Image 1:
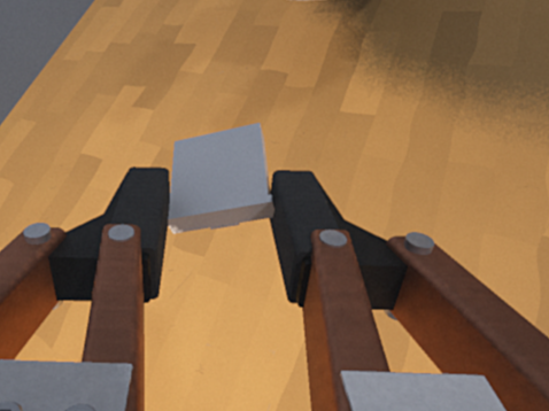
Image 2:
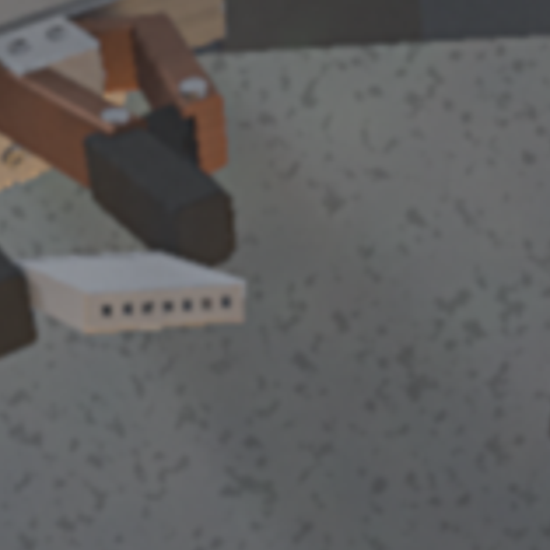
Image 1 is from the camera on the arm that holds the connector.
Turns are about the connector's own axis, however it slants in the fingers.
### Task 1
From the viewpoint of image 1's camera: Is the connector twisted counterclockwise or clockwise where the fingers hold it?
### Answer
Counterclockwise

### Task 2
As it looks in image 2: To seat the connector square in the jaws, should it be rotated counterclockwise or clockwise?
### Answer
Counterclockwise

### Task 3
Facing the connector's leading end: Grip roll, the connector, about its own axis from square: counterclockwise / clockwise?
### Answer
Clockwise

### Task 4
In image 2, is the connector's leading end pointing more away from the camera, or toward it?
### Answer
Toward

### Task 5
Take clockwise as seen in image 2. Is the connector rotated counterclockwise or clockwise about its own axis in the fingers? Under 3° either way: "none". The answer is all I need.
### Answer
Clockwise
